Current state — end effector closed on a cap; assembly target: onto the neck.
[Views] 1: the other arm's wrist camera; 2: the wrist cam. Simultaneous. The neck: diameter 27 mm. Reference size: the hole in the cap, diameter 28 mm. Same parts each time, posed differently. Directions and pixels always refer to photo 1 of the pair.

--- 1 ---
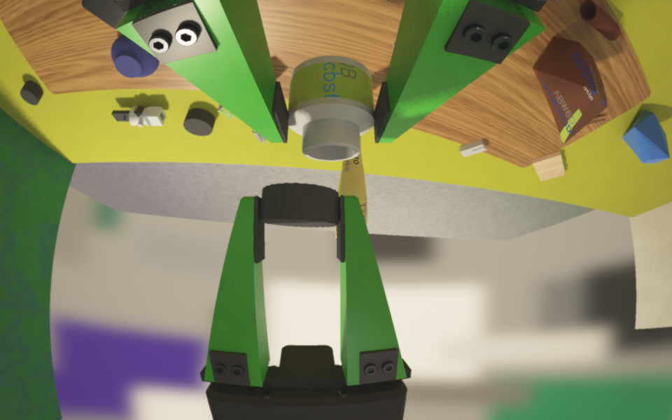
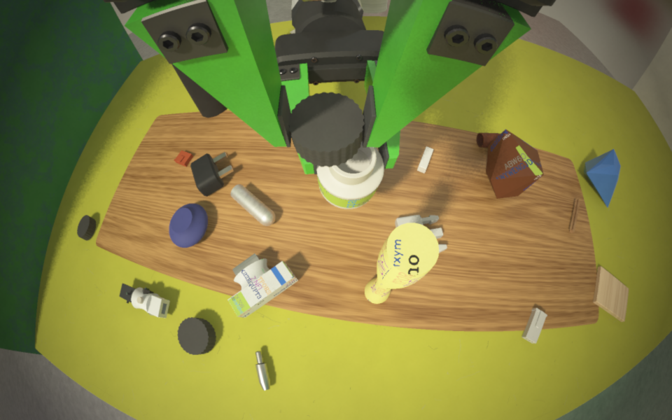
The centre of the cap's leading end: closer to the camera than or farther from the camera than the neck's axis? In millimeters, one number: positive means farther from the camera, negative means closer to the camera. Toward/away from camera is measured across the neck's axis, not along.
-2

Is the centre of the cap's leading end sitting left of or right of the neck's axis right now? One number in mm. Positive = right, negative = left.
-14

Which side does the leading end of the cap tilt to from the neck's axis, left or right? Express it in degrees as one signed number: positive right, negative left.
2.2

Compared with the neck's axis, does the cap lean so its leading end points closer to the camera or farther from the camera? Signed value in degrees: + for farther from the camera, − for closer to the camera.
3.2

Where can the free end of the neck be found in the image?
[331, 153]

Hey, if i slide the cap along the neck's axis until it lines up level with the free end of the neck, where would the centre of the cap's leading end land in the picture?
[301, 152]

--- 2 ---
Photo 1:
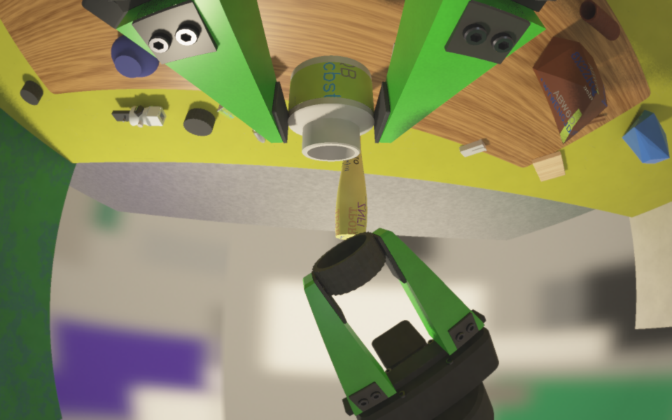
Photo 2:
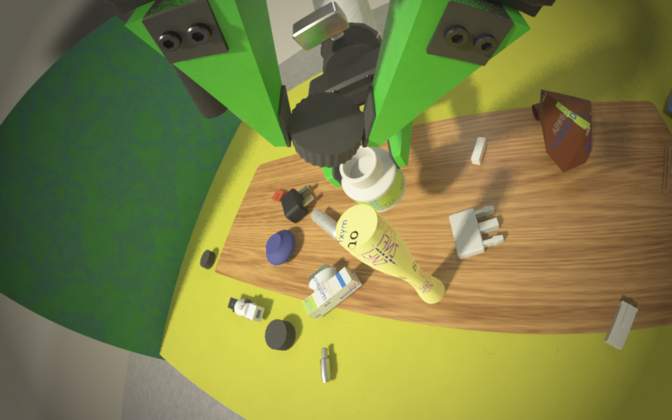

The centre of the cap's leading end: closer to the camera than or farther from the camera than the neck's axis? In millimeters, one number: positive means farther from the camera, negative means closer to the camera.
10

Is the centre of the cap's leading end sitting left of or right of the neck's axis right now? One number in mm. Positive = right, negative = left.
5

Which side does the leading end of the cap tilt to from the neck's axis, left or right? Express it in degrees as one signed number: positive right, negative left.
-31.7

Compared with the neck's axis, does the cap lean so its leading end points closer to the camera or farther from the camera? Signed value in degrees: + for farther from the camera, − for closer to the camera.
-12.9

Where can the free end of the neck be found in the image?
[331, 153]

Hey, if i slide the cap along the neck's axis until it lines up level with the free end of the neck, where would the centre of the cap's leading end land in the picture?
[341, 159]

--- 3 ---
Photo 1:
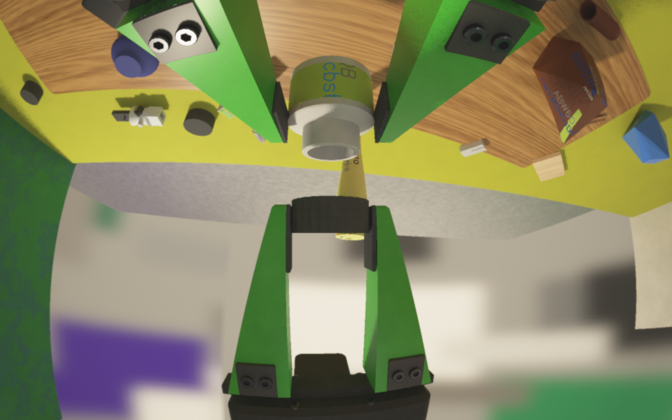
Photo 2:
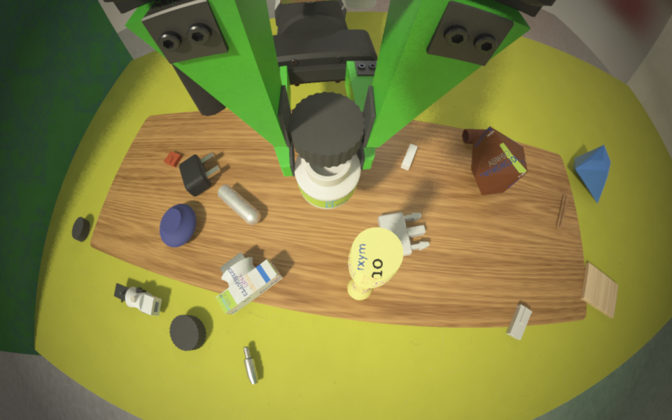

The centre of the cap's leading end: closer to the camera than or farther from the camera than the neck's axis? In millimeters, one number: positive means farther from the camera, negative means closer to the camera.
-2

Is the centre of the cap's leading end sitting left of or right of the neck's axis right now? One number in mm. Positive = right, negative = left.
0

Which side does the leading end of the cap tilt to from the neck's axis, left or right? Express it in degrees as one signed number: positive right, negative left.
0.0

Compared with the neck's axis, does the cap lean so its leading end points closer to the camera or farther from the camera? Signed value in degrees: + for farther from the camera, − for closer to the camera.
0.0

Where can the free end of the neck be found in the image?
[331, 153]

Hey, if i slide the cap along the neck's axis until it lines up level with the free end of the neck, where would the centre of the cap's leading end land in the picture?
[330, 152]

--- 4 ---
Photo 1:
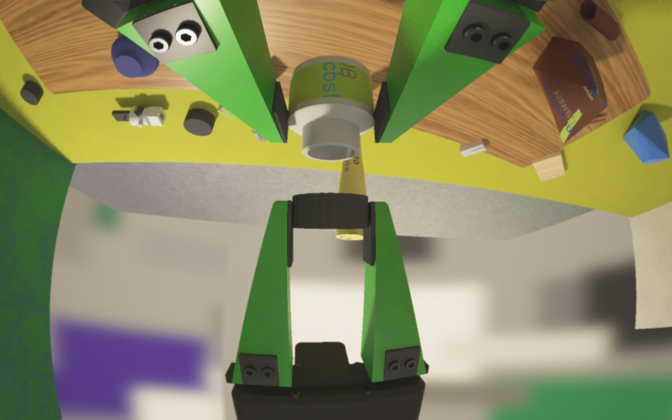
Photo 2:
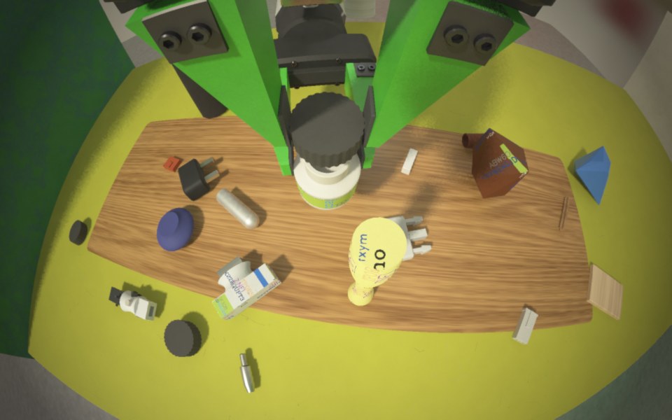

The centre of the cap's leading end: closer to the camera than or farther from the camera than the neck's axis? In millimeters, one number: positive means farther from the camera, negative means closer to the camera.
0

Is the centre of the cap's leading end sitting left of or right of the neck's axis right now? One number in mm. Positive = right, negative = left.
0

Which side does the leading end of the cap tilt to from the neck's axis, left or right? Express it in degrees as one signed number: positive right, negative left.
0.3

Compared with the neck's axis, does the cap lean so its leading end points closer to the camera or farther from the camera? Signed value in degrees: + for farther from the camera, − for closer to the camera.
-2.9

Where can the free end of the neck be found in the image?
[331, 153]

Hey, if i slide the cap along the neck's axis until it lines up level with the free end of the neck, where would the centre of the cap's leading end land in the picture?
[330, 153]

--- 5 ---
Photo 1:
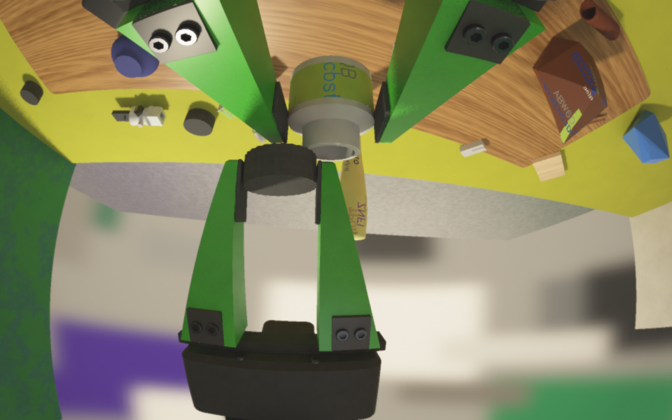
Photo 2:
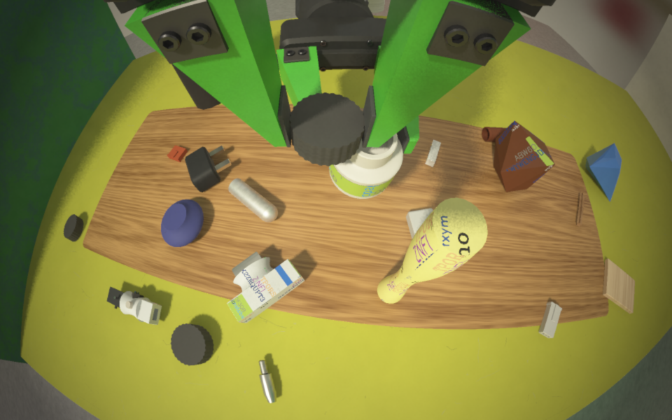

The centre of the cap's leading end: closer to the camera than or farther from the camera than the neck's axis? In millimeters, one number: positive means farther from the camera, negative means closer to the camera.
3

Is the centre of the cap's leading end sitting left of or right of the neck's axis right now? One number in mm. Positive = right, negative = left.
-23

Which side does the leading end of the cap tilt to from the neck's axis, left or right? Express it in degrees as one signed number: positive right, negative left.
-2.2

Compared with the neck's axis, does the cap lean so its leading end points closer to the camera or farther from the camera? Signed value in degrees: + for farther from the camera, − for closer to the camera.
6.0

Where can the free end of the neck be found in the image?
[331, 153]

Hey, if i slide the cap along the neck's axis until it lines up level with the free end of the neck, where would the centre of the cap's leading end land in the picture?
[280, 154]
